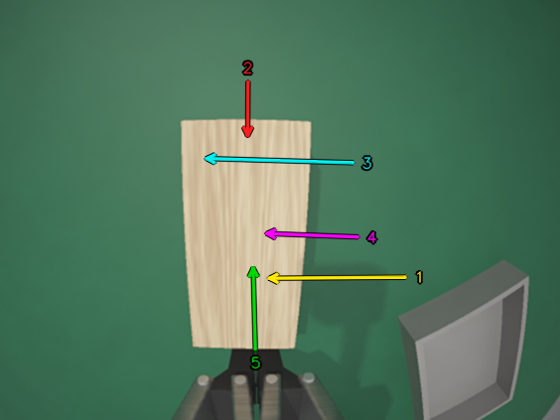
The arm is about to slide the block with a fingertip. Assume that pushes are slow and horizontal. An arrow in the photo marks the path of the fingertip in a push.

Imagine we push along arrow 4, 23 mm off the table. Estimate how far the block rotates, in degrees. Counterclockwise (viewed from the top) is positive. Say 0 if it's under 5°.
0
